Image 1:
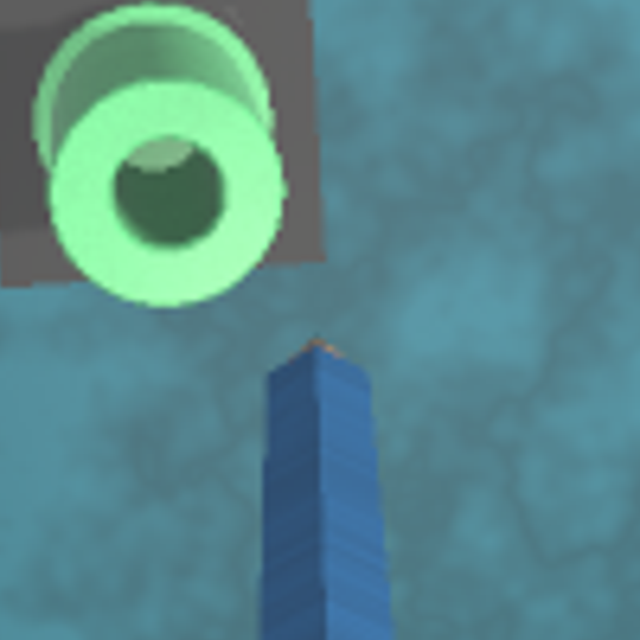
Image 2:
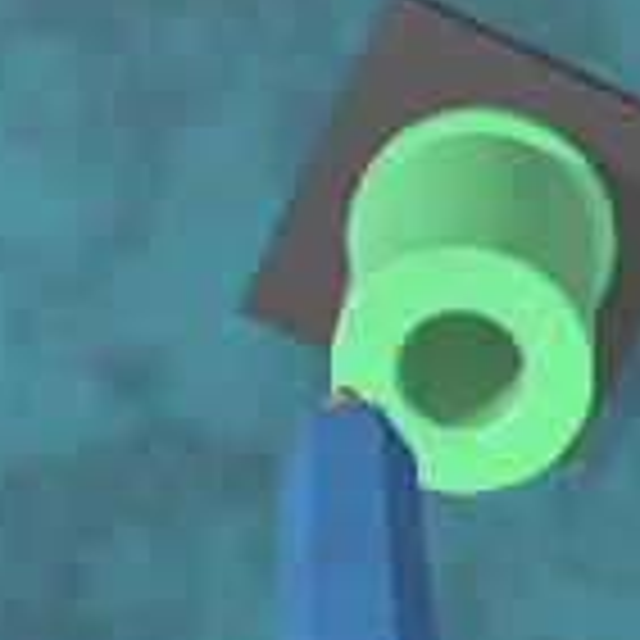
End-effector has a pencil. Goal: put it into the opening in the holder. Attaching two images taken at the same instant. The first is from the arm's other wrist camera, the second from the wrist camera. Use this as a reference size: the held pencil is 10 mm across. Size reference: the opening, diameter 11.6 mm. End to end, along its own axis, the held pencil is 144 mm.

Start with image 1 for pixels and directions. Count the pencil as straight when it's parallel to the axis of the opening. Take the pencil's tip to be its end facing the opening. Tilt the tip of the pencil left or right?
Left

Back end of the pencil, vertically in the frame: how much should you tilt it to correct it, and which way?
3°, up

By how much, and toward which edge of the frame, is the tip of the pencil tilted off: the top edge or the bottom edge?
3° toward the top edge

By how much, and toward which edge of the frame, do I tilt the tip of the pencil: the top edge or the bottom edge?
3° toward the bottom edge

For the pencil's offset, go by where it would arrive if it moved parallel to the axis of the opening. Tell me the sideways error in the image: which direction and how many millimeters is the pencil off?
Right, 12.0 mm

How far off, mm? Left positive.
-12.0 mm

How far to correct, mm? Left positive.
12.0 mm

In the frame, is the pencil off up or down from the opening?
down
